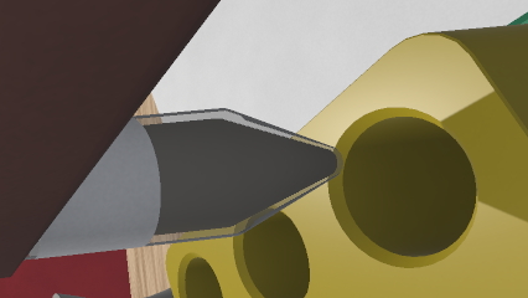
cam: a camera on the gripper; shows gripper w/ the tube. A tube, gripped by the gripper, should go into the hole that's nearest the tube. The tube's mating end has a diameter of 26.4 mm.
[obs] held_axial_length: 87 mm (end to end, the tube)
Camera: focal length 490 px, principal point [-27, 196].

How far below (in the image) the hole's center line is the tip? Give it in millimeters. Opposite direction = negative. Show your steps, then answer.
Tip at [330, 162], hole at [390, 187]
Gap along the axis ≈ 9.1 mm
Pushed straight in, it lands at [370, 157]
Its miss has a component of 32.2 px toward the top of the picture
Scale that way ≈ 4.84 px/mm
Offset = 32.2 / 4.84 = 6.7 mm
So: -6.7
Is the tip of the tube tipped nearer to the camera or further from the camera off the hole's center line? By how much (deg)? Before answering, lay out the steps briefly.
Tip at [330, 162]
50 mm back along its center line: [98, 185]
If it were straight, that would be at [97, 186]
The difference has a component of 0.7 px nearer to the camera
At about 1.58 px/mm, that's 0.7 / 1.58 = 0.4 mm
Its tail end leans asin(0.4 / 50) = 0° that way
So: 0°
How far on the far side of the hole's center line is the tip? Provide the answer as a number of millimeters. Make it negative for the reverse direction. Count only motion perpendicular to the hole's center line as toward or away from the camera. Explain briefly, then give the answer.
Tip at [330, 162], hole at [390, 187]
Gap along the axis ≈ 9.1 mm
Pushed straight in, it lands at [370, 157]
Its miss has a component of 15.5 px further from the camera
Scale that way ≈ 4.31 px/mm
Offset = 15.5 / 4.31 = 3.6 mm
So: +3.6
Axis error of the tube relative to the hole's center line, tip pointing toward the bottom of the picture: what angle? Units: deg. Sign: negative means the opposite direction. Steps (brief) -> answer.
Tip at [330, 162]
50 mm back along its center line: [98, 185]
If it were straight, that would be at [97, 186]
The difference has a component of 1.4 px toward the top of the picture
At about 4.94 px/mm, that's 1.4 / 4.94 = 0.3 mm
Its tail end leans asin(0.3 / 50) = 0° that way
So: 0
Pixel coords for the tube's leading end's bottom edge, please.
[332, 177]
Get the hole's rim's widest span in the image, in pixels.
143
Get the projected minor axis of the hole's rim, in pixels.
128
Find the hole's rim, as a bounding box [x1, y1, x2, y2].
[334, 117, 465, 257]
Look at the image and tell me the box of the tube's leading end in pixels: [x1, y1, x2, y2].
[317, 146, 343, 177]
